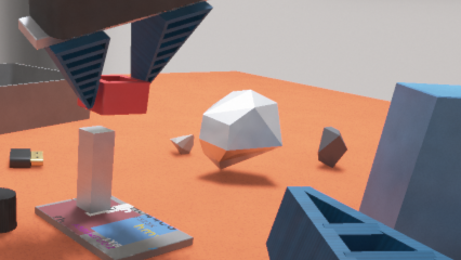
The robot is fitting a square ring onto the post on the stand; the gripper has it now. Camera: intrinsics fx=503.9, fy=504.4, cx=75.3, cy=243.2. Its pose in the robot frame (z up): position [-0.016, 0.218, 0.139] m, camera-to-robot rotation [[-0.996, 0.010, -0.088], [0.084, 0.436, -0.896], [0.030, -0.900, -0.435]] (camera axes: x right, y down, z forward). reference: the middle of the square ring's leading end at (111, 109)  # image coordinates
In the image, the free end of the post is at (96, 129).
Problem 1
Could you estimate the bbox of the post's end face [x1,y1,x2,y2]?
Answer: [78, 125, 115, 133]

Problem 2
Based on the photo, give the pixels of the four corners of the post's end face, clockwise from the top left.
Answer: (78, 128), (99, 125), (115, 130), (93, 133)

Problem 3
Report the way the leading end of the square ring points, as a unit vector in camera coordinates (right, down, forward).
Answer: [-0.07, 0.90, 0.43]

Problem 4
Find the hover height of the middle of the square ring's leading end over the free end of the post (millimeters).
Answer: 14.8

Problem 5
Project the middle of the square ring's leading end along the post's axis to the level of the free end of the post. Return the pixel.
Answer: (109, 132)

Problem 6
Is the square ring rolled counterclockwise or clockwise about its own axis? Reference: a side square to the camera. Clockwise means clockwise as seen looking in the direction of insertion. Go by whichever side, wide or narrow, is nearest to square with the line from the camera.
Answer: Counterclockwise

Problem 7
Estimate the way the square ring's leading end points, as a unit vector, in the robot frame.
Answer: [0.04, 0.00, -1.00]

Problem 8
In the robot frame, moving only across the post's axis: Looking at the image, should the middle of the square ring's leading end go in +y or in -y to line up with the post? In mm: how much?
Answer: Hard to tell from this view: probably between 11.0 mm -y and 0.0 mm. I'd look again from closer, or from another side.

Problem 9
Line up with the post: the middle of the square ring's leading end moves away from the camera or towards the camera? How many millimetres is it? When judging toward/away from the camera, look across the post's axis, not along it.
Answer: Can't tell exactly from this view: probably between 2.0 mm towards and 12.0 mm away. I'd look again from closer, or from another side.

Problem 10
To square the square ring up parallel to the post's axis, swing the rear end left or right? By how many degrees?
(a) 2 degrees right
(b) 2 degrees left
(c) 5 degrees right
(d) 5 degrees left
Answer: b

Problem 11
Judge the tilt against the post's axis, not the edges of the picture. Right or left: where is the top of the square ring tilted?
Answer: right

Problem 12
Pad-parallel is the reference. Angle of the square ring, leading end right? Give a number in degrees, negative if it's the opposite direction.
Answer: -15

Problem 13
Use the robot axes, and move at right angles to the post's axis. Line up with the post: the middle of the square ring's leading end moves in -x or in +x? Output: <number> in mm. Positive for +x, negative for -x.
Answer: 7.6

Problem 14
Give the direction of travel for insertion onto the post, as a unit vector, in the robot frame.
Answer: [0.00, 0.00, -1.00]

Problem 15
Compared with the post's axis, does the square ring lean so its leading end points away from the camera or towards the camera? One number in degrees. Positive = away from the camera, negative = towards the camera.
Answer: 0

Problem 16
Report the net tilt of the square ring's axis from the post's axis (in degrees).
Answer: 2
